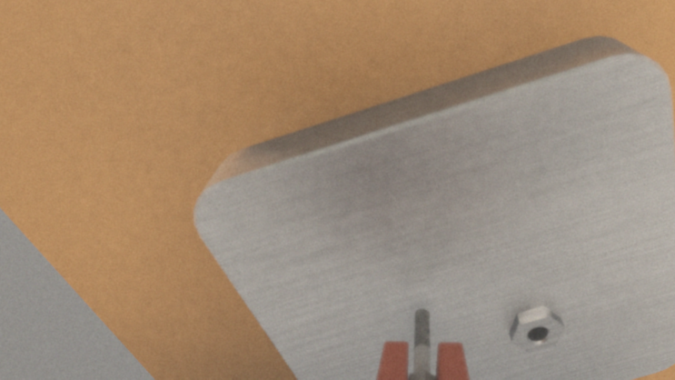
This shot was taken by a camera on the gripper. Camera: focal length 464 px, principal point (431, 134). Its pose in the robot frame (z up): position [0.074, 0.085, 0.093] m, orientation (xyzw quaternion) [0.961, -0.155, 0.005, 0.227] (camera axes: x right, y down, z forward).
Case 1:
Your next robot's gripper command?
Tilt the gripped fastener's back end 4° right, pivoting on its tip. Shift the gripped fastener 23 mm right and 17 mm away from the camera. Then slide it straight in.
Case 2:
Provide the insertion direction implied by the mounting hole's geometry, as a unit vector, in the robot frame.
[0.00, 0.00, -1.00]
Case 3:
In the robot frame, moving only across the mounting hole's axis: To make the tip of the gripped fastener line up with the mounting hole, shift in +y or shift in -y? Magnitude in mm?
-y, 19 mm
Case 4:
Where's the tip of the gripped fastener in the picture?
(422, 313)
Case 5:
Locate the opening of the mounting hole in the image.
(538, 335)
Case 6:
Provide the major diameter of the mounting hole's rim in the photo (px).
21 px
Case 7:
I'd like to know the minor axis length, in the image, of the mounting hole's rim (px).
14 px
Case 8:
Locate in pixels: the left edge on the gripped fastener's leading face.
(414, 314)
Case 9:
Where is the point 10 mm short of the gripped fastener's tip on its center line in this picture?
(422, 357)
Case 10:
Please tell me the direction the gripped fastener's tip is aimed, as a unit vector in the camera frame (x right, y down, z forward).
[-0.01, -0.43, 0.90]
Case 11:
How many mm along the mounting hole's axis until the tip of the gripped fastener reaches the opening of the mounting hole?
3 mm
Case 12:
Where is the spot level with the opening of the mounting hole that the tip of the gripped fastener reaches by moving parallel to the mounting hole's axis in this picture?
(421, 302)
